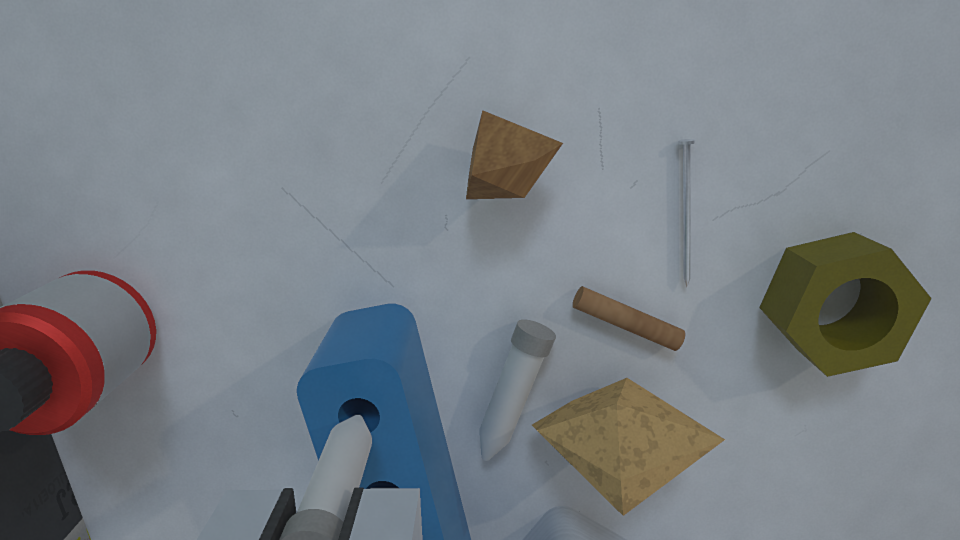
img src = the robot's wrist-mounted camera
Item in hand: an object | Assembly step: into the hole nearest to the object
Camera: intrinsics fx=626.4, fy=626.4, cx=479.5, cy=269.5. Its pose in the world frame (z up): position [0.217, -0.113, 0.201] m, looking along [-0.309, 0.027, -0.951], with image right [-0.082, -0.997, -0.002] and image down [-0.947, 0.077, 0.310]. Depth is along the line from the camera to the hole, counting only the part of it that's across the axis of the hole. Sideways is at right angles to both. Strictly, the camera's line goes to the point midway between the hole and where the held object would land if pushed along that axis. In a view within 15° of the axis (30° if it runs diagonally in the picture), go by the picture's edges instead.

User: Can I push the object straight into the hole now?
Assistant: Yes. It's lined up and straight, so push it straight in.

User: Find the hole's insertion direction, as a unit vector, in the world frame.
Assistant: [0.00, 0.00, -1.00]

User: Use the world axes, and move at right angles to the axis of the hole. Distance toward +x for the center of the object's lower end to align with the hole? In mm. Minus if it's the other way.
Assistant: -0.1

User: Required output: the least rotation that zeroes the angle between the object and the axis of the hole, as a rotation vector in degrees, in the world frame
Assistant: [0, 0, 0]

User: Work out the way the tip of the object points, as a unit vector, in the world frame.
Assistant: [0.00, 0.00, -1.00]

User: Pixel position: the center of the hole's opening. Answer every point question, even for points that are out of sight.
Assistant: [358, 416]

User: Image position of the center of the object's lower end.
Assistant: [358, 419]

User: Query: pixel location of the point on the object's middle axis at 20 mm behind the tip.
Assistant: [343, 461]

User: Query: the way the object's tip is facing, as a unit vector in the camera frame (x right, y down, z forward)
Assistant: [0.01, -0.31, 0.95]

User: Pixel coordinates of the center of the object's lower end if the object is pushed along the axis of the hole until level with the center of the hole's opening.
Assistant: [359, 416]
